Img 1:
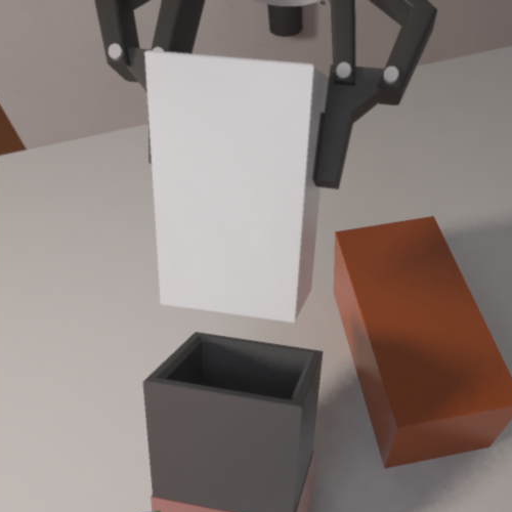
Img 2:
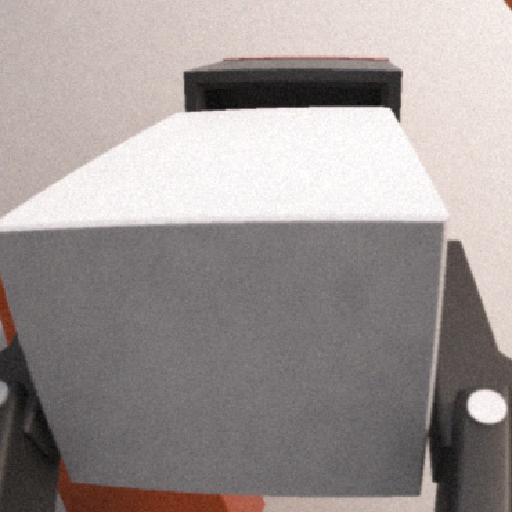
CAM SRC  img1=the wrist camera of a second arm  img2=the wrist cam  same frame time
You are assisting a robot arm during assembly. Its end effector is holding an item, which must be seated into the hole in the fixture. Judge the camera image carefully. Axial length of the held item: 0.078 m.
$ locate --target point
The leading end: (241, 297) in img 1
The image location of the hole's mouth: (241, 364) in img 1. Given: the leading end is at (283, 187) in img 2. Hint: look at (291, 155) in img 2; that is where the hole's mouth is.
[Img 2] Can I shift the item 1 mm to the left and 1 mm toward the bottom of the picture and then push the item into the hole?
No. That move goes the wrong way. Shift the item 1 mm to the left and 1 mm toward the top of the picture. Then slide it straight in.
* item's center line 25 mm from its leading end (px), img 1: (243, 232)
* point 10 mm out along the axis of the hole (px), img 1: (241, 342)
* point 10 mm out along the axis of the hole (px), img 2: (287, 163)
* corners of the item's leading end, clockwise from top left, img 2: (179, 114), (386, 109), (383, 259), (193, 260)
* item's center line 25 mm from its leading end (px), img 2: (270, 222)
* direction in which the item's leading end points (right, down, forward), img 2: [0.00, -0.47, 0.88]
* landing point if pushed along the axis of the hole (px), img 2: (294, 160)
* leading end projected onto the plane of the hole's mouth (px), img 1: (240, 362)
